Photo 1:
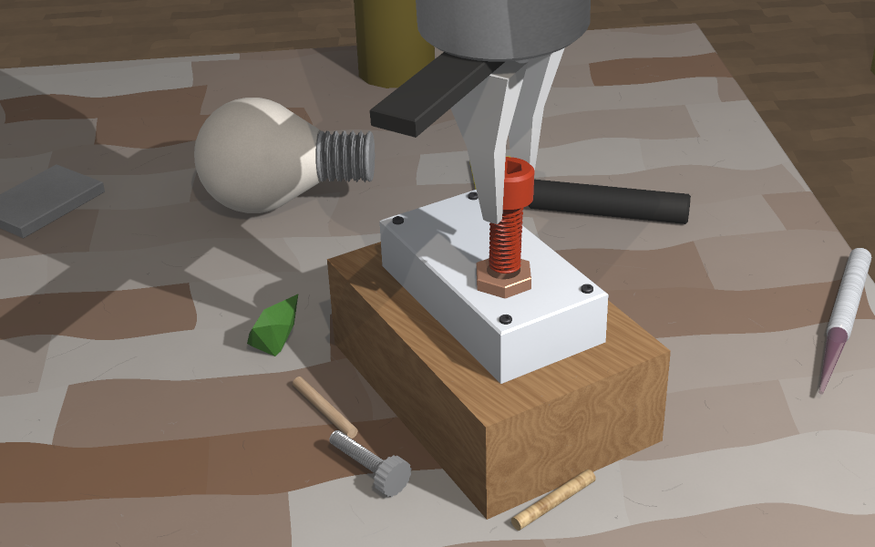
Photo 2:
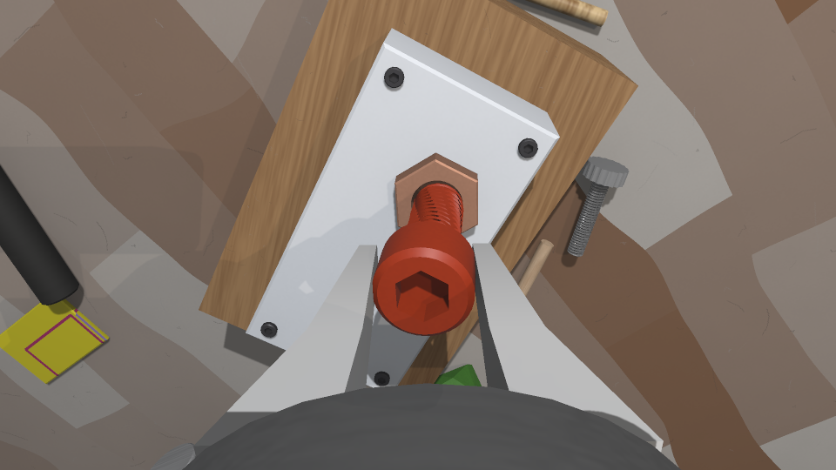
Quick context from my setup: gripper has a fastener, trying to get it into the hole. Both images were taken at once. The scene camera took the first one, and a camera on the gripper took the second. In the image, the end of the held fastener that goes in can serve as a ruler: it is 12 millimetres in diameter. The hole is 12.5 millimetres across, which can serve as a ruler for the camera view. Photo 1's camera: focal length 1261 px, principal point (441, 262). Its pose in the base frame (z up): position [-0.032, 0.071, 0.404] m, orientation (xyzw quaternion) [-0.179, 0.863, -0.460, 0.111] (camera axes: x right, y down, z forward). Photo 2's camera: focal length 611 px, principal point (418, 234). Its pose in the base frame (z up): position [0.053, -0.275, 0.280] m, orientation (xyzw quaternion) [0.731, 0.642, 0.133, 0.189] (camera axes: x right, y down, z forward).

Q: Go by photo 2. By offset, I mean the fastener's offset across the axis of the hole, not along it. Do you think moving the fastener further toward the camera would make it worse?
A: Yes
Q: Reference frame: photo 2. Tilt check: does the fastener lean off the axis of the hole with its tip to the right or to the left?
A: Right
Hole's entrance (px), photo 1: (503, 269)
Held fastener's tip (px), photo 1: (504, 265)
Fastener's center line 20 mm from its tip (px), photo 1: (506, 217)
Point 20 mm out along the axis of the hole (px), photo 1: (503, 223)
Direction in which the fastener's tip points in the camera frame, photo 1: [0.00, 0.86, 0.51]
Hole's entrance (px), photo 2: (436, 204)
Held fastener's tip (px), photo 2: (438, 205)
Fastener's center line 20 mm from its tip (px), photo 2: (431, 244)
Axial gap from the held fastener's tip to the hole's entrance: 2 mm
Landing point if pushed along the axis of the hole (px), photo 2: (438, 202)
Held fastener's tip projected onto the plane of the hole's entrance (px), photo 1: (504, 270)
